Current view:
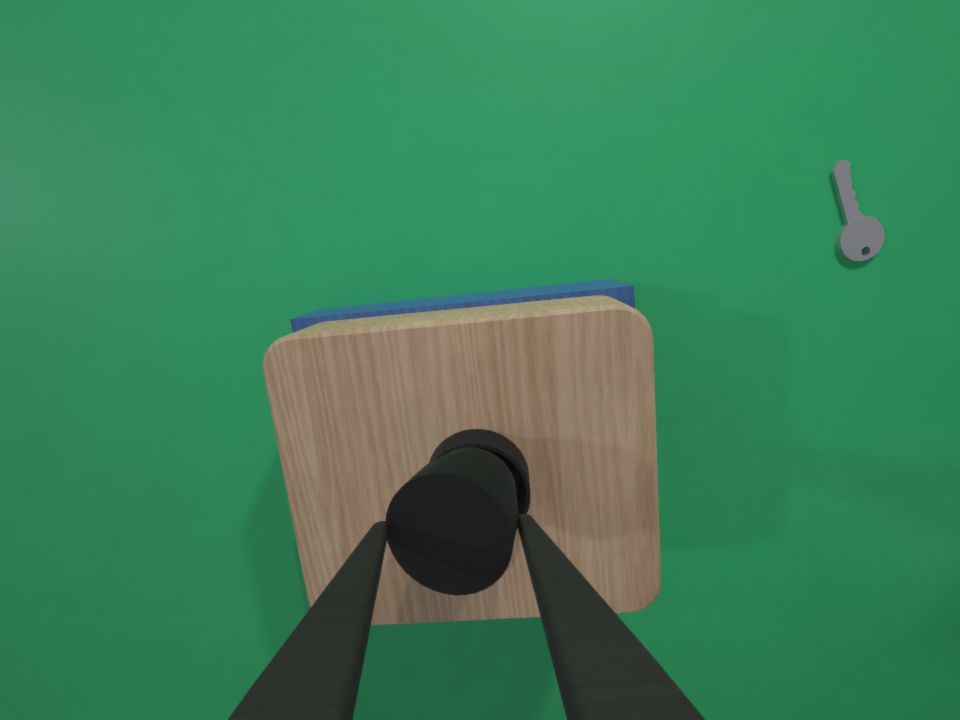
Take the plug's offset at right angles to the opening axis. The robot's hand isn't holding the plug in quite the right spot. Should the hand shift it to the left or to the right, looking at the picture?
It should shift it to the right.
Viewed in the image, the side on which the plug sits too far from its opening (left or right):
Left
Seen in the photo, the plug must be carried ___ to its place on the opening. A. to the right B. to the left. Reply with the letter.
A
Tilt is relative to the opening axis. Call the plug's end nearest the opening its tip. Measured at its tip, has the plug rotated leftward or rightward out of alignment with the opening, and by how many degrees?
Rightward, 10°
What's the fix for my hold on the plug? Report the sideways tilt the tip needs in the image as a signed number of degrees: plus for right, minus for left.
-10°
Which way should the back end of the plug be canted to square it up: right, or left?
It should be canted right.
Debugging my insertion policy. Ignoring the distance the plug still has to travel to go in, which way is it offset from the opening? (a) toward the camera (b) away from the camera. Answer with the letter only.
a
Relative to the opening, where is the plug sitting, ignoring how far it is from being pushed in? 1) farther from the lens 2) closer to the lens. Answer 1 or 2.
2
